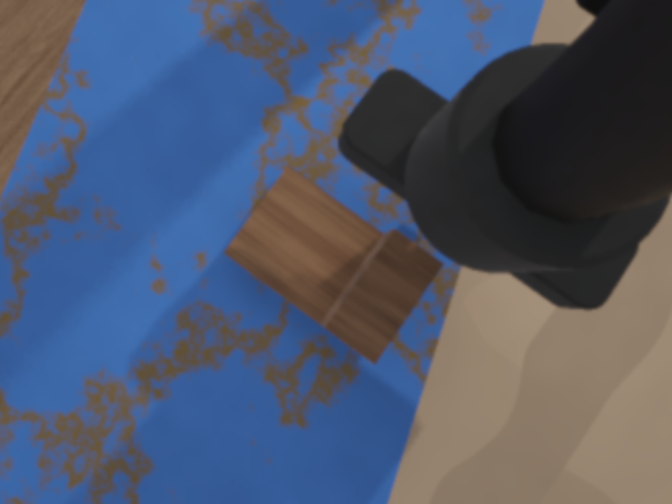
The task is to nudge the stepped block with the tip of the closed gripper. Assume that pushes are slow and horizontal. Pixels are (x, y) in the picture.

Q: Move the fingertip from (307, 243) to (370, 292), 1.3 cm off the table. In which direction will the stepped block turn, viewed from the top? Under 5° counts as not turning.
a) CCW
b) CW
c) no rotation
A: c
